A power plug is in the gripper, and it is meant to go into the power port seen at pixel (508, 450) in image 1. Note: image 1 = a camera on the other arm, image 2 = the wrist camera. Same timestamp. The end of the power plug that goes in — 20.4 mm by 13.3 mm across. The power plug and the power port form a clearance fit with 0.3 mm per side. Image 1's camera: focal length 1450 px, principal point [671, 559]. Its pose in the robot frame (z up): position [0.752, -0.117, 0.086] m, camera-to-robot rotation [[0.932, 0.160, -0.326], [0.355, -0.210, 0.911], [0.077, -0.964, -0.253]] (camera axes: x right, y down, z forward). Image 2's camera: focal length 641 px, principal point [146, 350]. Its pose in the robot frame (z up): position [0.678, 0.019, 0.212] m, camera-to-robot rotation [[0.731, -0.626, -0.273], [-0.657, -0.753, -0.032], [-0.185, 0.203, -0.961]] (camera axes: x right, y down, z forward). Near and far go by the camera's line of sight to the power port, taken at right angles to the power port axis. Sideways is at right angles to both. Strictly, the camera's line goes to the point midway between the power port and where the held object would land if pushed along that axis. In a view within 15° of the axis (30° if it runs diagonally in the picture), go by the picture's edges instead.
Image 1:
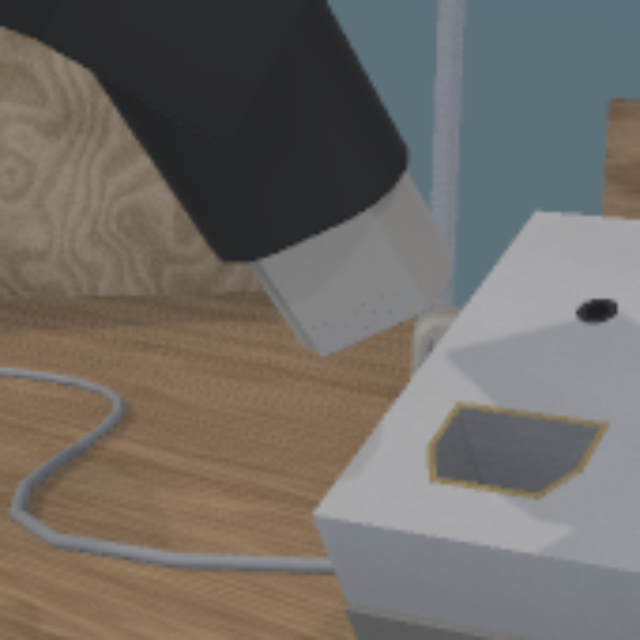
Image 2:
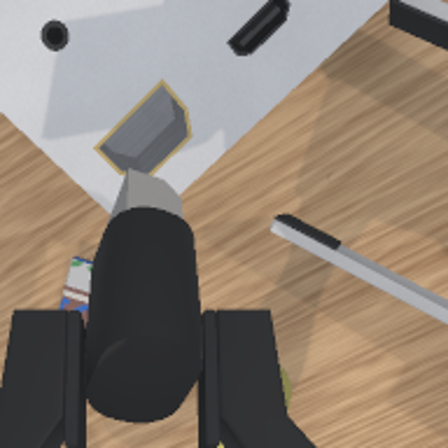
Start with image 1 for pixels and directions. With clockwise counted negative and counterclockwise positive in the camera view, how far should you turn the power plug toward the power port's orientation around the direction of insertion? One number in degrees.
-29.5°
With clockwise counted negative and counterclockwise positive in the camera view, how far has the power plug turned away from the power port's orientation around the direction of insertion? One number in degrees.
+29.5°
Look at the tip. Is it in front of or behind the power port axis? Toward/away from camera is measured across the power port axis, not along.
behind
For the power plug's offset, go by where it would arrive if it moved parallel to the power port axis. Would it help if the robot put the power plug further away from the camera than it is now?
No
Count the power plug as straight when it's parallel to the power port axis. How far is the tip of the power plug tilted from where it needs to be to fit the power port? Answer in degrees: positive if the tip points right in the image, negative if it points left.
+13.2°
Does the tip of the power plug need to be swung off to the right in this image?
No.
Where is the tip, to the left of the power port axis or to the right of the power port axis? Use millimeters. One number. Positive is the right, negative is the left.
-11
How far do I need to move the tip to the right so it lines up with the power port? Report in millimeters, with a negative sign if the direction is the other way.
11
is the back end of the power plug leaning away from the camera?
yes
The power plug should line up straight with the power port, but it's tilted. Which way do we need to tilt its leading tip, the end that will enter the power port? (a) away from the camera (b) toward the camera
a
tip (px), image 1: [377, 309]
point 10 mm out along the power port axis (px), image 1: [492, 390]
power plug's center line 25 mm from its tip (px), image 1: [266, 127]
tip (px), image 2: [142, 214]
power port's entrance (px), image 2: [148, 137]
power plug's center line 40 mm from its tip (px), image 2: [142, 343]
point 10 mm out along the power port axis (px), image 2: [156, 150]
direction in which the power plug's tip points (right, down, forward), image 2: [-0.01, -0.73, 0.68]
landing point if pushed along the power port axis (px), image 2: [124, 177]
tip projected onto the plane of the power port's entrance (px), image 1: [424, 454]
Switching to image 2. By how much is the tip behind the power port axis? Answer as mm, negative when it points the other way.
6
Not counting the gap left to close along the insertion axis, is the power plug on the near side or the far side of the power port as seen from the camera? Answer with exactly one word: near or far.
far
